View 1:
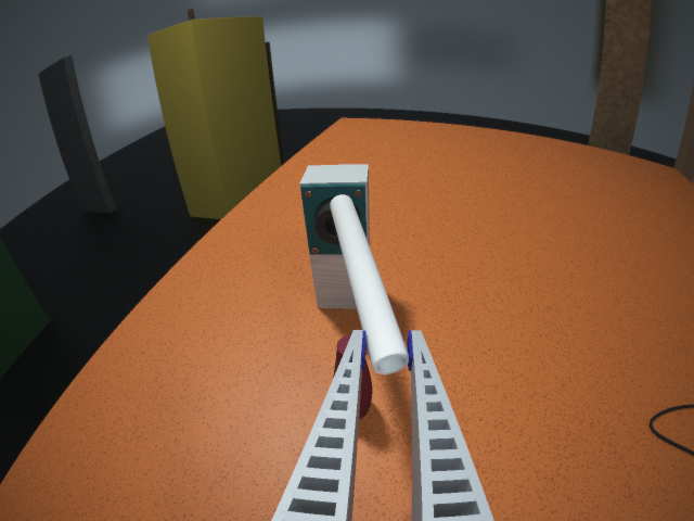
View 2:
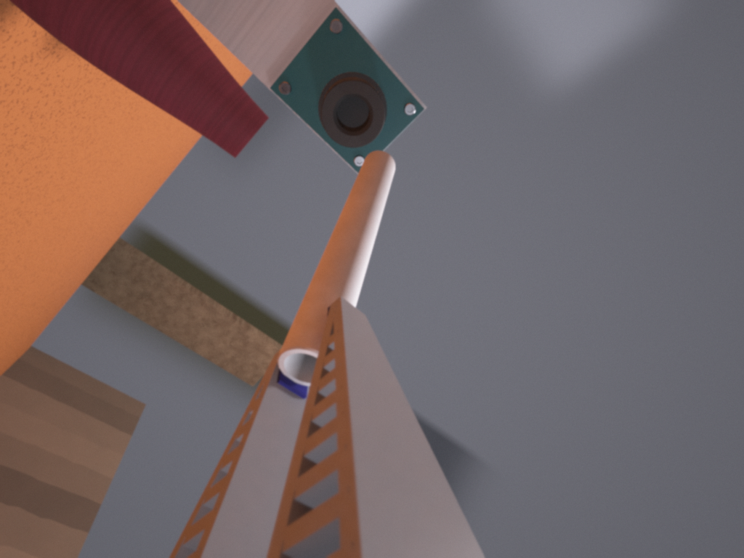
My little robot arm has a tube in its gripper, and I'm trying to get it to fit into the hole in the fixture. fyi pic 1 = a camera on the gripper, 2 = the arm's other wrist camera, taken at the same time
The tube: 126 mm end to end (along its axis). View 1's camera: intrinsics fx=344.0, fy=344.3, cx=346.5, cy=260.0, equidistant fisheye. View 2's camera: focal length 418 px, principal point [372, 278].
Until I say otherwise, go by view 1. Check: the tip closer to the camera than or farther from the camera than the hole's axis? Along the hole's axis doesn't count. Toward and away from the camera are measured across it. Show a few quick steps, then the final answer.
Tip at [341, 204], hole at [335, 227]
Gap along the axis ≈ 10.2 mm
Pushed straight in, it lands at [342, 198]
Its miss has a component of 30.1 px closer to the camera
Scale that way ≈ 1.2 px/mm
Offset = 30.1 / 1.2 = 25.1 mm
Answer: Closer
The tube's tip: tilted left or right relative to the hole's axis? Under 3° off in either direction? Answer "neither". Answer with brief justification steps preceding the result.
Tip at [341, 204]
50 mm back along its center line: [355, 249]
If it were straight, that would be at [332, 247]
The difference has a component of 22.9 px right
At about 1.8 px/mm, that's 22.9 / 1.8 = 12.7 mm
Its tail end leans asin(12.7 / 50) = 15° that way, so its tip points left
Answer: Left
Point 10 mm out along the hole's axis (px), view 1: [334, 234]
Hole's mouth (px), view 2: [353, 115]
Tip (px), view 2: [379, 166]
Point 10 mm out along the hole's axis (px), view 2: [353, 119]
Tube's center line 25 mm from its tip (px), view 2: [371, 189]
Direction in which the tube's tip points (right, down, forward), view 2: [0.16, -0.62, 0.77]
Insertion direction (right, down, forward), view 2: [-0.05, -0.52, 0.85]
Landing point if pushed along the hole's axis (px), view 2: [378, 160]
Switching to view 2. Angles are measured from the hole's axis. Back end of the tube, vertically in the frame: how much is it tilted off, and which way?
8°, down
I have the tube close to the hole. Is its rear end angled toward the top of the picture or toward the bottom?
Bottom
